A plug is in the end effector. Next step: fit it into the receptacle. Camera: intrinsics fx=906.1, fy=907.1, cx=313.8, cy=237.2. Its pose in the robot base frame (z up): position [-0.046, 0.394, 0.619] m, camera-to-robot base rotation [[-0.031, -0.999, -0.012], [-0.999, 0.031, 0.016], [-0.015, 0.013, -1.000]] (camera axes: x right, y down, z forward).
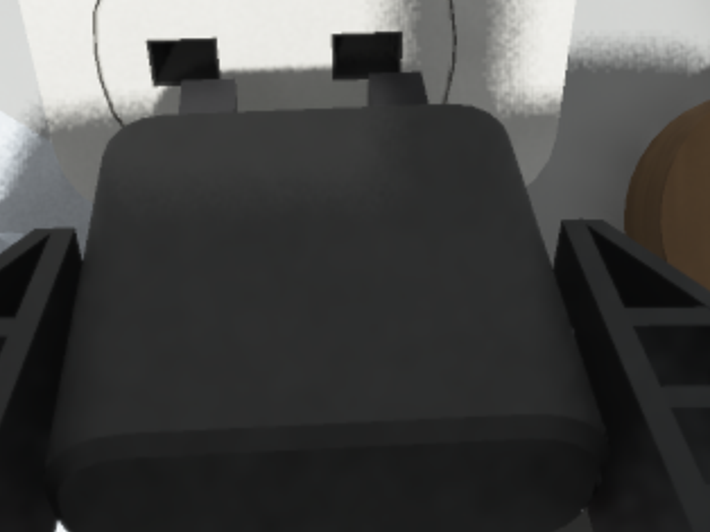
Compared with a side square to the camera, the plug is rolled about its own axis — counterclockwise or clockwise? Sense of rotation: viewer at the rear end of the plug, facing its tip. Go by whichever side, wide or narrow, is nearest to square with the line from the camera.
clockwise

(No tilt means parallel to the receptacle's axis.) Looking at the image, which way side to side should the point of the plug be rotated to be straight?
Right
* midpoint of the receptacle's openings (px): (275, 59)

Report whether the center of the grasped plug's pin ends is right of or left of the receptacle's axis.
right
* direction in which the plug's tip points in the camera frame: [-0.05, -0.70, 0.71]

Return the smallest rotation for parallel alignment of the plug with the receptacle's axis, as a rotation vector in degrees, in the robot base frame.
[-2, 8, -1]
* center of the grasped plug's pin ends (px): (302, 87)

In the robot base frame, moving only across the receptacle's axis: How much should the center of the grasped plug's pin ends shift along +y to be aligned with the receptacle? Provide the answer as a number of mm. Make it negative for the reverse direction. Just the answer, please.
+3.1

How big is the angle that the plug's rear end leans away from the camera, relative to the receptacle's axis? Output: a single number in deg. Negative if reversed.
+7.9

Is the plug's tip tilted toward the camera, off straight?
Yes.
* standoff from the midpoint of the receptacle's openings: 2.3 mm
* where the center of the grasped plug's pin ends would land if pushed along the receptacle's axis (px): (302, 79)
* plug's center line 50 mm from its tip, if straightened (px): (298, 392)
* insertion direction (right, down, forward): [-0.01, -0.59, 0.81]

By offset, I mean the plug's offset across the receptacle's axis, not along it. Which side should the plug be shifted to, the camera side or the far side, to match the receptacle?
The camera side, 2.4 mm.

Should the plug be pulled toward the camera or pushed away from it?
pulled
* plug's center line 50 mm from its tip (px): (326, 448)
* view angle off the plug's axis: 35.0°
